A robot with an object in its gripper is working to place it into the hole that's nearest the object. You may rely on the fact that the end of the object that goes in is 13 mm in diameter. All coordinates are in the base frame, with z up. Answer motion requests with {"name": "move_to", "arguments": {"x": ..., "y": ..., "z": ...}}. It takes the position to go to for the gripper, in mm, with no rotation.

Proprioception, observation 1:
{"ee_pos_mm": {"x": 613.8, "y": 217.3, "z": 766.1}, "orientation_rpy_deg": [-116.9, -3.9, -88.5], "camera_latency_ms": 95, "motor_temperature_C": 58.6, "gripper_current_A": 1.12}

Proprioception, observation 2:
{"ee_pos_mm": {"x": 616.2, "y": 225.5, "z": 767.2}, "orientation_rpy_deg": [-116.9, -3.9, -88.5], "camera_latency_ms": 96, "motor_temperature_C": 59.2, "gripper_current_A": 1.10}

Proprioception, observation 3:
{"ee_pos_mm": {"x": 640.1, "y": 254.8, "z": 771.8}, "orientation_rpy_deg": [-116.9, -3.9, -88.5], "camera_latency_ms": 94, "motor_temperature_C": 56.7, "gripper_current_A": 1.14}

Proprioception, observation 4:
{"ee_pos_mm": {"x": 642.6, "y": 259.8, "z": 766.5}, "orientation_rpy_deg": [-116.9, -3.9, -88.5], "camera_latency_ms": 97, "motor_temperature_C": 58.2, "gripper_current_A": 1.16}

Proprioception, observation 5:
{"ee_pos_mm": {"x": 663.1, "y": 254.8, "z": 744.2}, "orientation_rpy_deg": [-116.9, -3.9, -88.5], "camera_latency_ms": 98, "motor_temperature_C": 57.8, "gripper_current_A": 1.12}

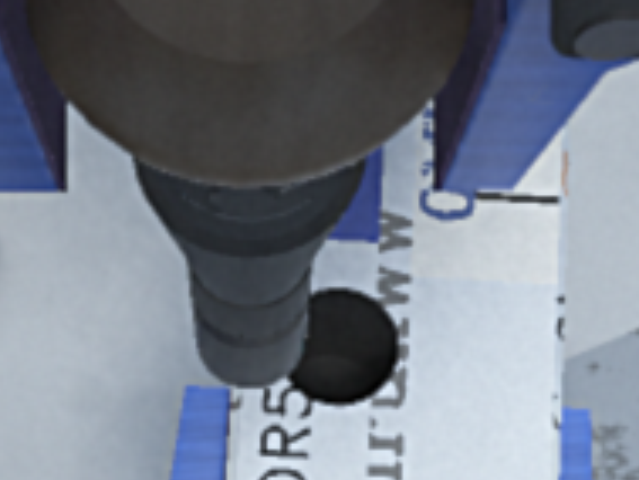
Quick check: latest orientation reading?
[-116.9, -3.9, -88.5]
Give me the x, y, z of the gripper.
{"x": 663.1, "y": 254.8, "z": 744.2}
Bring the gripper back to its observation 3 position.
{"name": "move_to", "arguments": {"x": 640.1, "y": 254.8, "z": 771.8}}
